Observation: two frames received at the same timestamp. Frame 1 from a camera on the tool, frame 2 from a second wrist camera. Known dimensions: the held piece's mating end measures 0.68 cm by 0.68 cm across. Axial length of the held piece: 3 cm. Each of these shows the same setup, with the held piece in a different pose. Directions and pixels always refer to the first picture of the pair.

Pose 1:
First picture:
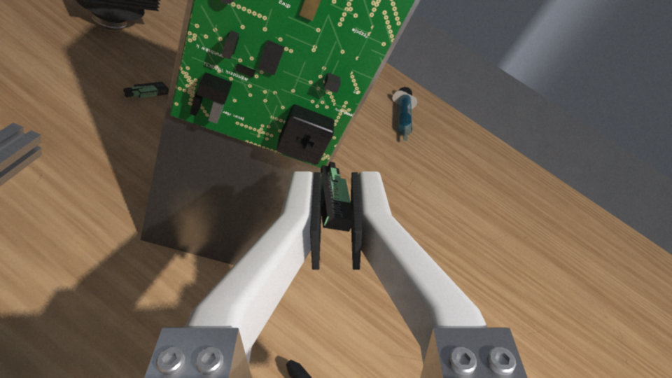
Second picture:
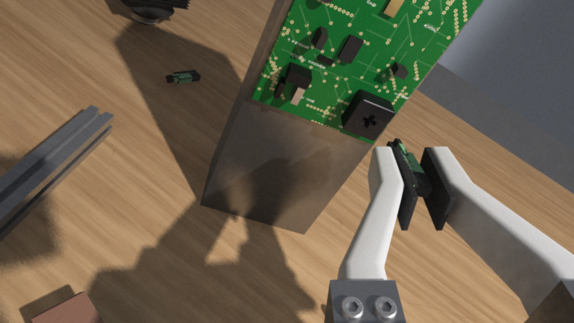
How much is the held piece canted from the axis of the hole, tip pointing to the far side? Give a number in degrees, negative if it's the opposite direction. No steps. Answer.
2
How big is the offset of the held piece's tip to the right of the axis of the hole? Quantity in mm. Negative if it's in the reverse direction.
10.3
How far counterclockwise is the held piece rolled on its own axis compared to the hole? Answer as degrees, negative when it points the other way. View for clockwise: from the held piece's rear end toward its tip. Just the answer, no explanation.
6
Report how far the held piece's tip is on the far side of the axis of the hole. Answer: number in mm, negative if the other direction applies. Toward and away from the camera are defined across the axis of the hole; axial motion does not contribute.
3.4
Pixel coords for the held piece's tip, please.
x=329, y=168
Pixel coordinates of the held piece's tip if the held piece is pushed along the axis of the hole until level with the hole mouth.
x=330, y=151

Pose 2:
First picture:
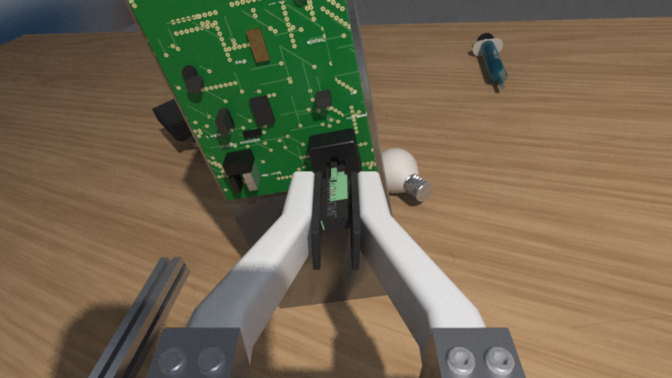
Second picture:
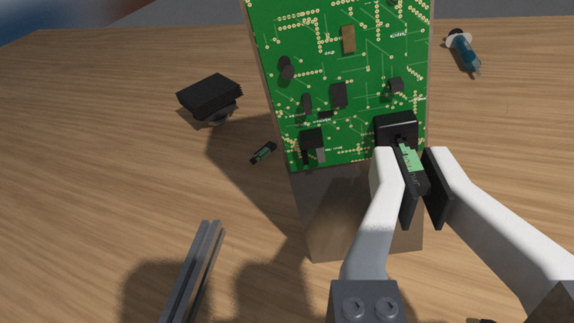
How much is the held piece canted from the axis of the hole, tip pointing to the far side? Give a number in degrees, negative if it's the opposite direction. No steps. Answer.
0
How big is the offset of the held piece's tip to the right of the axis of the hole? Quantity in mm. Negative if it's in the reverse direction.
0.0
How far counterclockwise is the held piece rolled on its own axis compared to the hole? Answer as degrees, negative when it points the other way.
0
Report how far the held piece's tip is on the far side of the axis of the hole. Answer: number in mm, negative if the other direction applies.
0.2
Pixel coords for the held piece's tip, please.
x=335, y=168
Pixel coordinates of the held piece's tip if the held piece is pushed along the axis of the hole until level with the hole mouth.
x=335, y=165

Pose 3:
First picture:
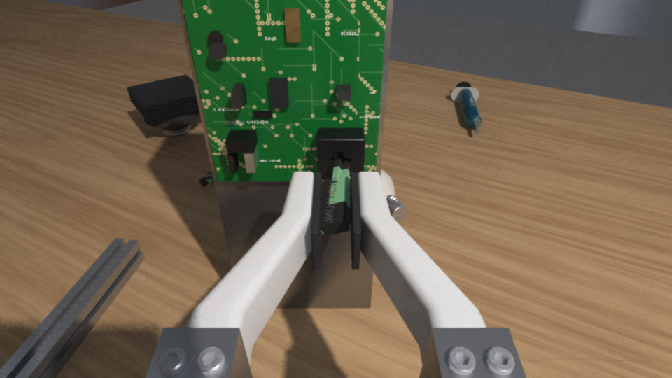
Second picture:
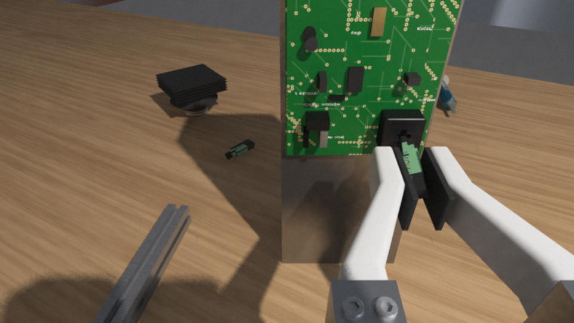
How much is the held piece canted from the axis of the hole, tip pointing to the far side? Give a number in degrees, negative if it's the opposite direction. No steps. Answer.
-12
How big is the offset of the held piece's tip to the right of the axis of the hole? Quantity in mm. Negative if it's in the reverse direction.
0.0
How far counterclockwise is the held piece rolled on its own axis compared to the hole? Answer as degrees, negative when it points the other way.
25
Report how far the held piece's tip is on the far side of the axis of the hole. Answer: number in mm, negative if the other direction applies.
0.1
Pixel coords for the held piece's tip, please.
x=341, y=165
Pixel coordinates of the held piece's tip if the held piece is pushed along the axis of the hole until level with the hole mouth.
x=341, y=160

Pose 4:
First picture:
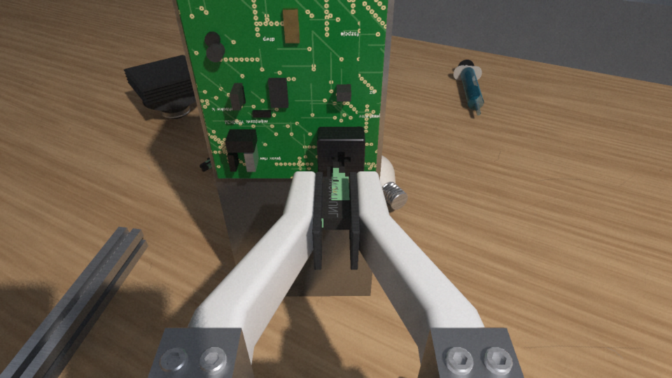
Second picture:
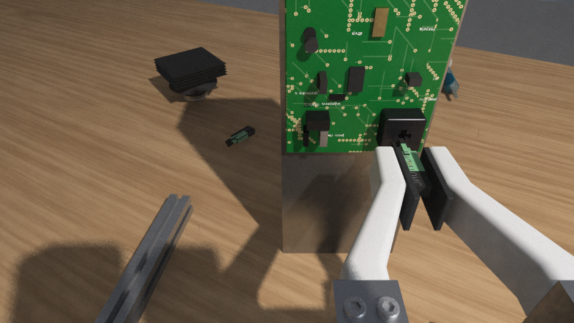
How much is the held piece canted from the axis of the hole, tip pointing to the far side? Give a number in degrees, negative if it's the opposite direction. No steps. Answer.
0
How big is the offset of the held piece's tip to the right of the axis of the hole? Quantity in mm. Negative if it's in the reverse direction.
-2.0
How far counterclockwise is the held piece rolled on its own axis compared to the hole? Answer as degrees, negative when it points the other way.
0
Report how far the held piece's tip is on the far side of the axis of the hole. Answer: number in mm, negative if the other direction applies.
1.9
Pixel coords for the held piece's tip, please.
x=335, y=168
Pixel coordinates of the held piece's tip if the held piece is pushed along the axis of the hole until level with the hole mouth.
x=335, y=163
